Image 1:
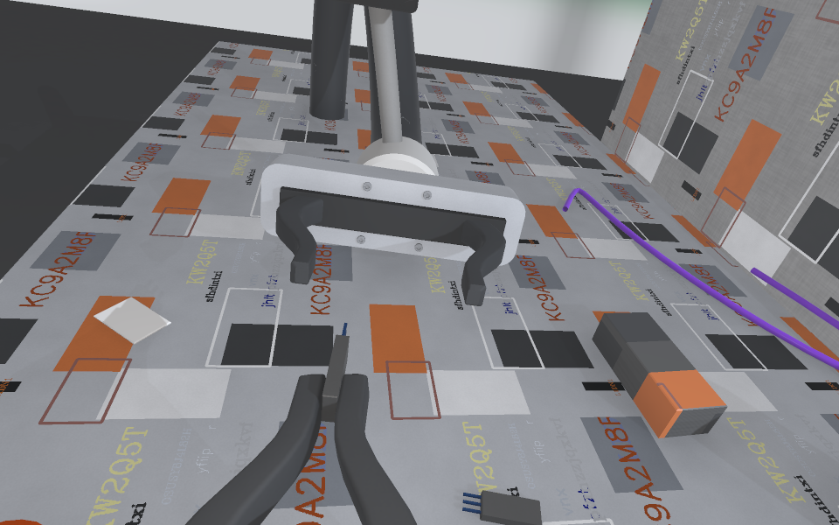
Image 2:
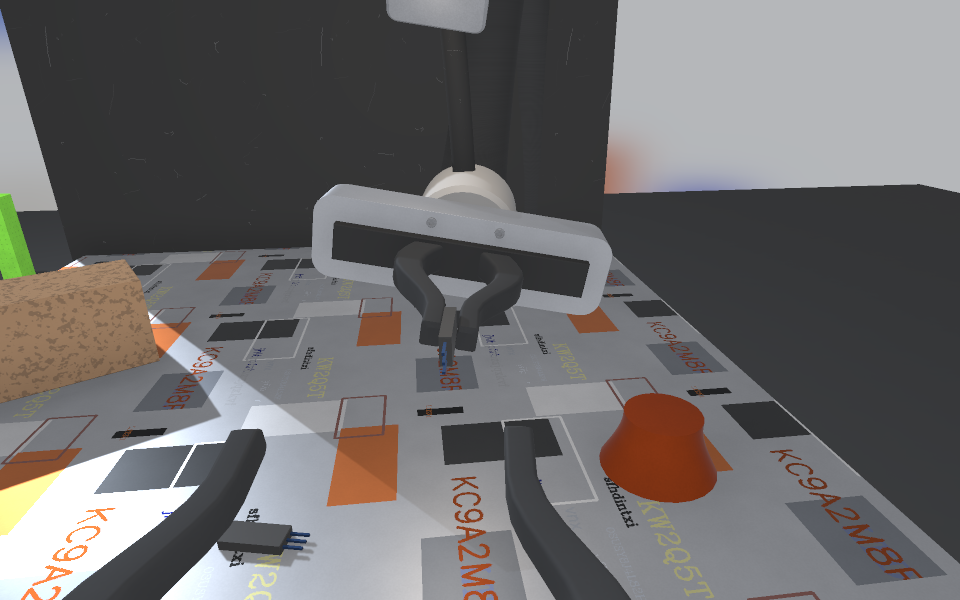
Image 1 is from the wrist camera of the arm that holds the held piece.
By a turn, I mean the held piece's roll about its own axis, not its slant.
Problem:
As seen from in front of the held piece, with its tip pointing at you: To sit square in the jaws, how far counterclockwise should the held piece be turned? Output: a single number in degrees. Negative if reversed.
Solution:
-9
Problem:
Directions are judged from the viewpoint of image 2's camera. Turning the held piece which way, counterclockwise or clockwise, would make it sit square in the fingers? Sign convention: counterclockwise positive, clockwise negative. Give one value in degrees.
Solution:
-9
